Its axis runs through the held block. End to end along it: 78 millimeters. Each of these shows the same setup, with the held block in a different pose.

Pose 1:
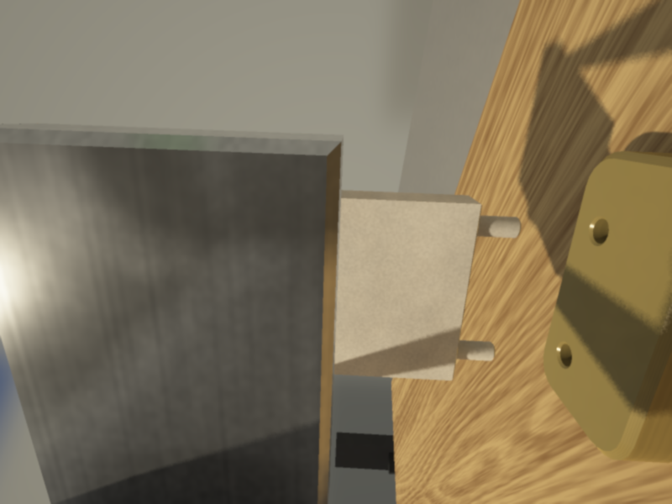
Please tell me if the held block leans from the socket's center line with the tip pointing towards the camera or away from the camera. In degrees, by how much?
0 degrees
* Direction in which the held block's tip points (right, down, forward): [1.00, 0.05, -0.02]
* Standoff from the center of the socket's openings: 0.0213 m

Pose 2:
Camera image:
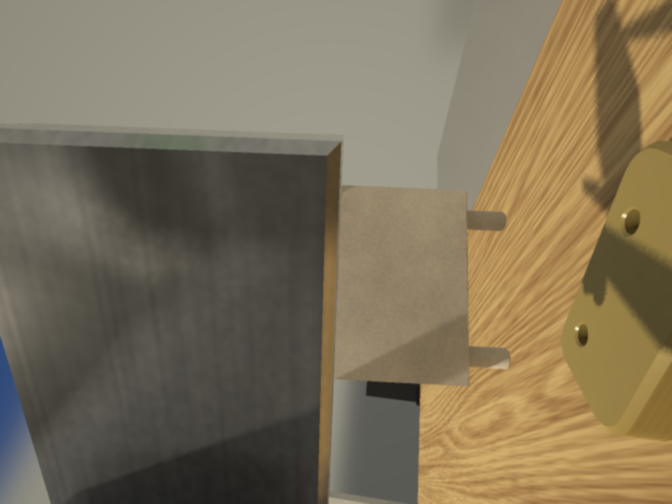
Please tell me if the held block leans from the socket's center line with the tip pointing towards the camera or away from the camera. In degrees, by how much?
5 degrees away
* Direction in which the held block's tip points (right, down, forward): [1.00, 0.05, -0.02]
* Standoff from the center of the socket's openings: 0.0287 m

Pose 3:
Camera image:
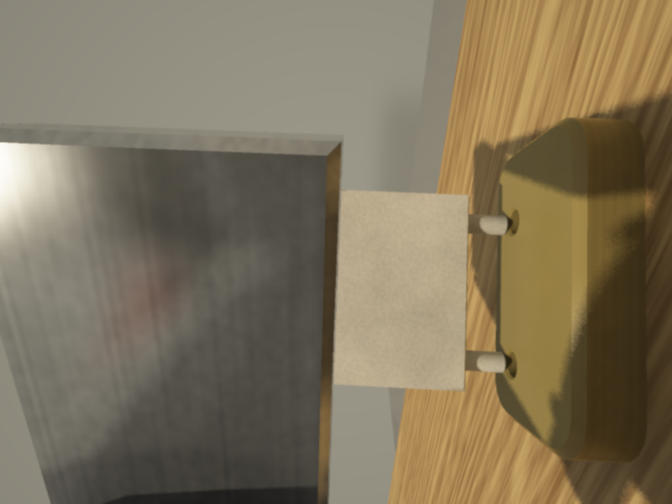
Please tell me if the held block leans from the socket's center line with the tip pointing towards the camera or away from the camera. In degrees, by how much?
0 degrees
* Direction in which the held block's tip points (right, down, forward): [1.00, 0.05, -0.02]
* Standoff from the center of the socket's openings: 0.0001 m

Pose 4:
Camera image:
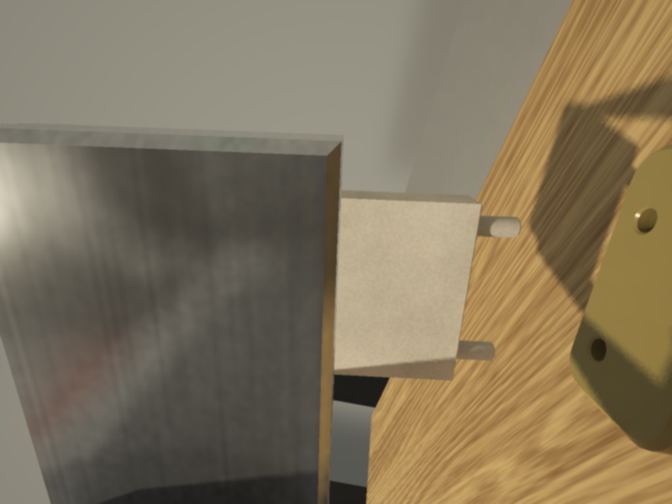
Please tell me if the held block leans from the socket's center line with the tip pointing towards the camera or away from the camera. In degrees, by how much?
1 degree towards
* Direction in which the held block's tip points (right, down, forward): [1.00, 0.05, -0.02]
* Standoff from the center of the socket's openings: 0.0309 m

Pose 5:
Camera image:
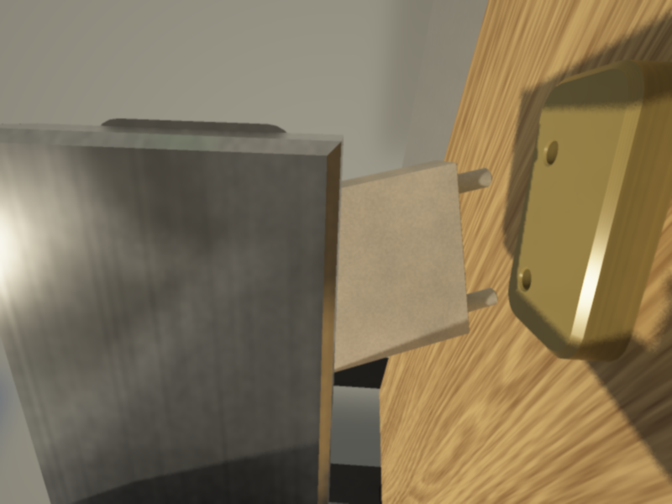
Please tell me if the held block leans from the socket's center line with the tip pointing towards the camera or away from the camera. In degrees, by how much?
11 degrees away
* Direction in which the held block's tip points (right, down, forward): [0.96, -0.24, 0.14]
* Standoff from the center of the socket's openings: 0.0127 m

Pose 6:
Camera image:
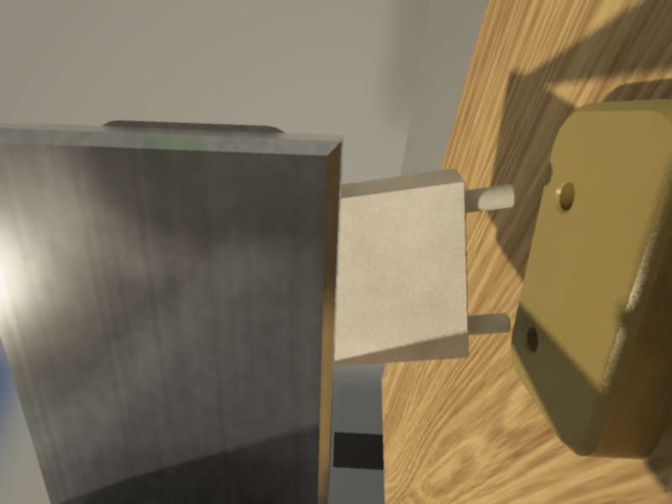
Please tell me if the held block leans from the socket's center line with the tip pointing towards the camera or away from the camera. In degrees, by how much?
8 degrees towards
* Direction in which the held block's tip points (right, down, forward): [0.98, -0.11, -0.16]
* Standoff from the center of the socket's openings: 0.0067 m
